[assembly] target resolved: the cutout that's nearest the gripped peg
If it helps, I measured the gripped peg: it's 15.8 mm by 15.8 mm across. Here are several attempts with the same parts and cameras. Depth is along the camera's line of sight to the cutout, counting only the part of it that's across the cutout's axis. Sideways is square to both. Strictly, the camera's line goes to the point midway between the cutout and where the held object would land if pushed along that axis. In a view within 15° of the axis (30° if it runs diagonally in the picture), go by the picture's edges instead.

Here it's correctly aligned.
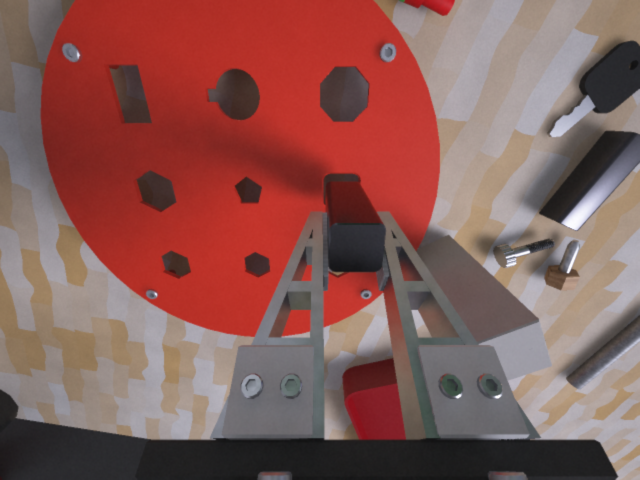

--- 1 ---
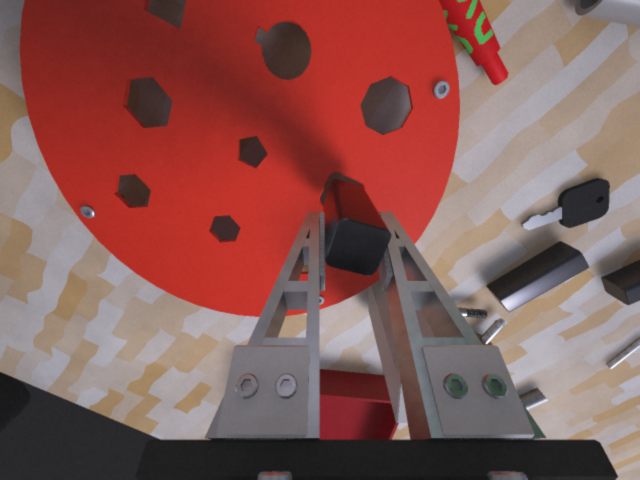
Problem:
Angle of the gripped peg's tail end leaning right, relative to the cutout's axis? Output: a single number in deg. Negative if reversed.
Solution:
0

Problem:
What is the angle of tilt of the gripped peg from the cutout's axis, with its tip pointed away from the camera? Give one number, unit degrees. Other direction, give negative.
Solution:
0

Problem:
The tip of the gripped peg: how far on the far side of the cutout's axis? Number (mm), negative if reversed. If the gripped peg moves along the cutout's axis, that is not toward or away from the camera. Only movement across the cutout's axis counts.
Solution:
-0.3
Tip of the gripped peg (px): (343, 198)

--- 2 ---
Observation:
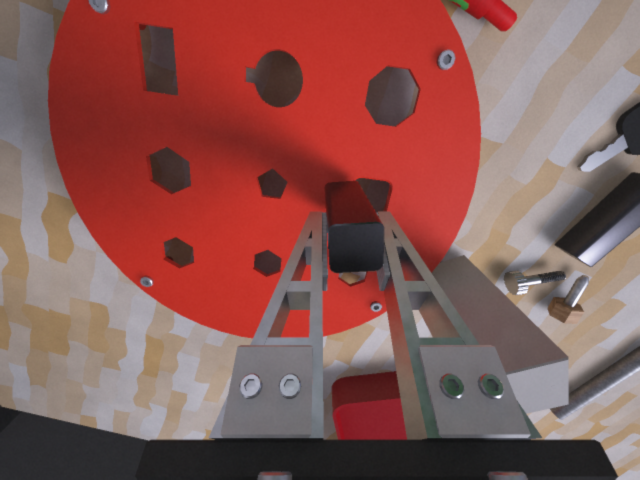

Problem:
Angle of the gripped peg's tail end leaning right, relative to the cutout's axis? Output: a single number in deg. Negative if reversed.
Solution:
0

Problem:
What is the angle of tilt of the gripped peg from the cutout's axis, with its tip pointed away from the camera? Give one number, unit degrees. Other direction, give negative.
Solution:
0

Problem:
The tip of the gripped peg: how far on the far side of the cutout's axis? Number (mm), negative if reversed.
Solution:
-6.5
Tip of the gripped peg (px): (342, 198)

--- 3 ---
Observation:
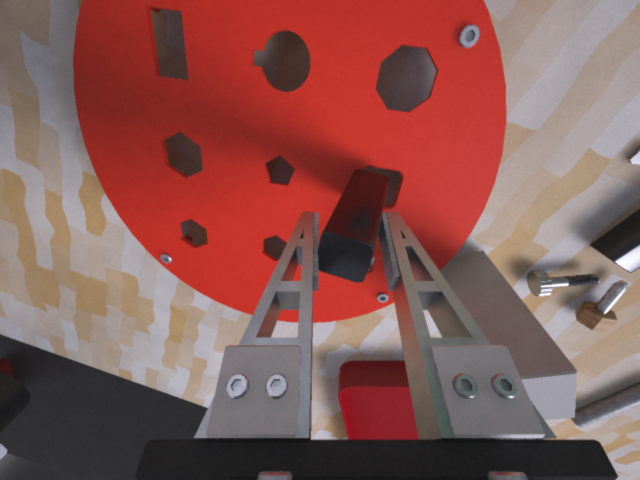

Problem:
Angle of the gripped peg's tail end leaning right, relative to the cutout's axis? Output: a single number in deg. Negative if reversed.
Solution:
-11

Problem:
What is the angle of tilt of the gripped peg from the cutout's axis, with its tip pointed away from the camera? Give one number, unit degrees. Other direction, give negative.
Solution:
-4

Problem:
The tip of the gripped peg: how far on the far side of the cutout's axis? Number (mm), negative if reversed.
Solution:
-1.8
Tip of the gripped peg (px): (368, 188)

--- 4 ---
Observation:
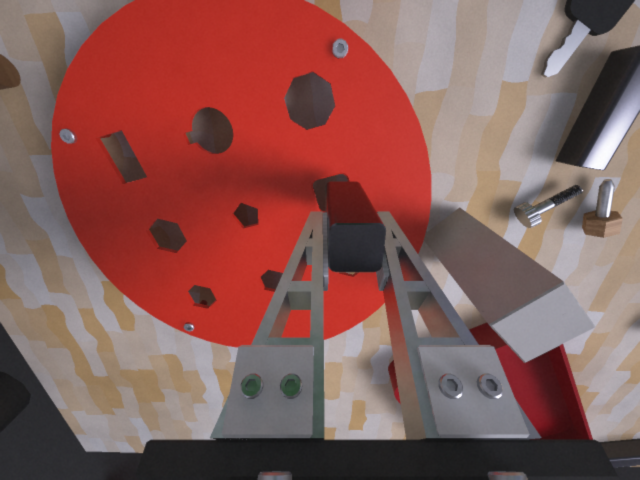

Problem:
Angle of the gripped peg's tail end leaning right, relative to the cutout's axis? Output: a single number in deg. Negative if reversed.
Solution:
1

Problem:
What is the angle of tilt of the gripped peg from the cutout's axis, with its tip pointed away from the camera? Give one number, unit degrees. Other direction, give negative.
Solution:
1

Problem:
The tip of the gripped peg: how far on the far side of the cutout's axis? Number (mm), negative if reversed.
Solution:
-0.5
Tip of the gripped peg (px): (342, 198)

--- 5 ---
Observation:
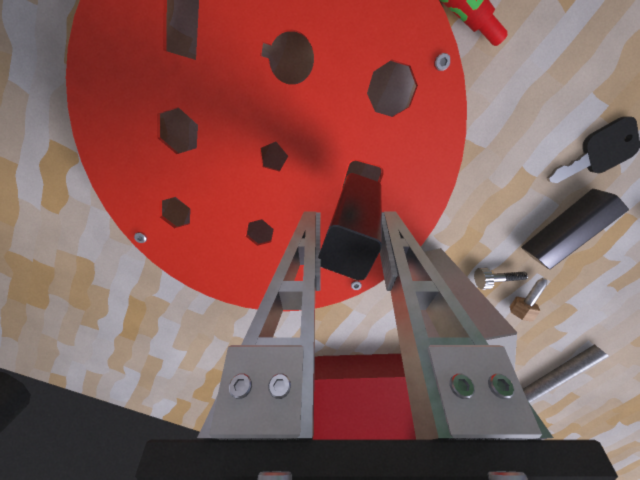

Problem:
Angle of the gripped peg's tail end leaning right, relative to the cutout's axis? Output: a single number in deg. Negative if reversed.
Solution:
-12
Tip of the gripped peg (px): (359, 193)

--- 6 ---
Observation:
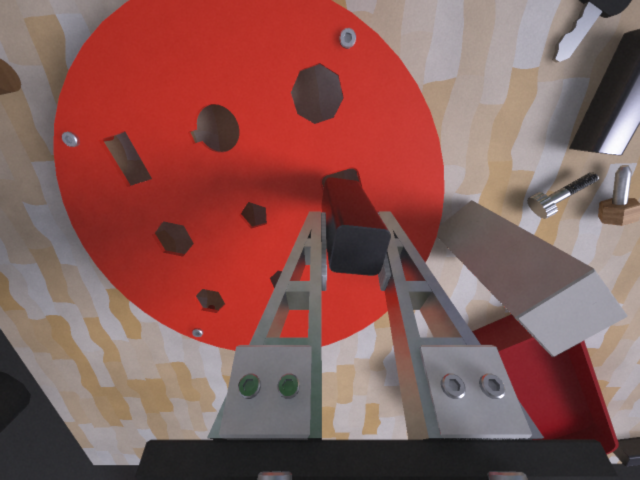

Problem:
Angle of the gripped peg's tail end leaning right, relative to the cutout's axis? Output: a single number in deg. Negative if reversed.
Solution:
2

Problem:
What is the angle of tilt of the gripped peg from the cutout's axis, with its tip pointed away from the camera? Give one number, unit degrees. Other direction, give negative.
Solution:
-3
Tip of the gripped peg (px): (340, 195)
